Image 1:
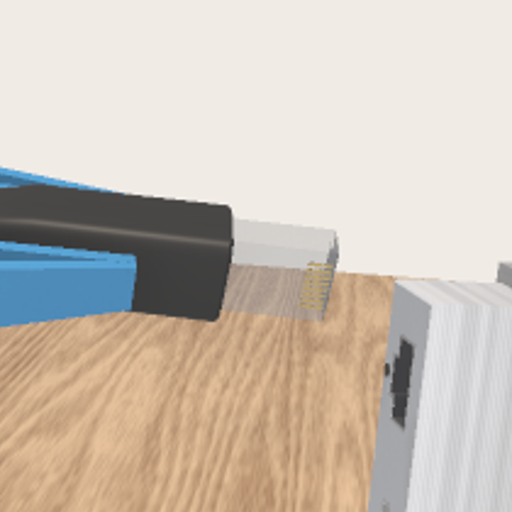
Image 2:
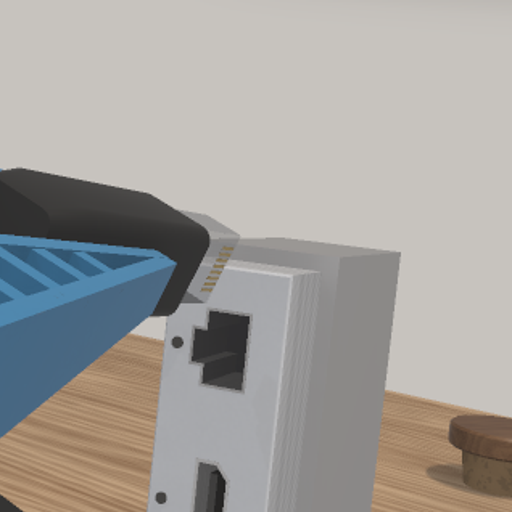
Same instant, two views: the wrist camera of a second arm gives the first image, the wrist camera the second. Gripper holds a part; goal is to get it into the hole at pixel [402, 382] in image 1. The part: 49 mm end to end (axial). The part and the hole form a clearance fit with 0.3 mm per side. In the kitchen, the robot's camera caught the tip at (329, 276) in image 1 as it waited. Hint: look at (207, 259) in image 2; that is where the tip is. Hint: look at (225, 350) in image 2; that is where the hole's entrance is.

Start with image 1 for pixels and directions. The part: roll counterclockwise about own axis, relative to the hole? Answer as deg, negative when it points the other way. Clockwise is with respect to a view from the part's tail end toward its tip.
-22

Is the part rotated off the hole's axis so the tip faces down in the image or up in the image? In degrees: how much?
Down, 4°

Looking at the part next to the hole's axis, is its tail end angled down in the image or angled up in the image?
Up

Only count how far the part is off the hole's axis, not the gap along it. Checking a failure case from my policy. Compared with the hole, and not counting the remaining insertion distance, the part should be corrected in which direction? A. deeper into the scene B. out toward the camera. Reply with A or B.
A

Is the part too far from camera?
No

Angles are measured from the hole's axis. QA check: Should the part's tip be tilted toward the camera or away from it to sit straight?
The tip should be tilted 4° away from the camera.

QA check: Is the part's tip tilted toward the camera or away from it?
The tip is tilted 4° toward the camera.
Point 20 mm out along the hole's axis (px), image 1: (265, 376)
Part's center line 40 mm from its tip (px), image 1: (53, 243)
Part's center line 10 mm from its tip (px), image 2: (174, 256)
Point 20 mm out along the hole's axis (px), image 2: (173, 365)
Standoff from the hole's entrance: 12.3 mm
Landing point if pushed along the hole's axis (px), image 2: (237, 257)
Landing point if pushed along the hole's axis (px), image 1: (415, 280)
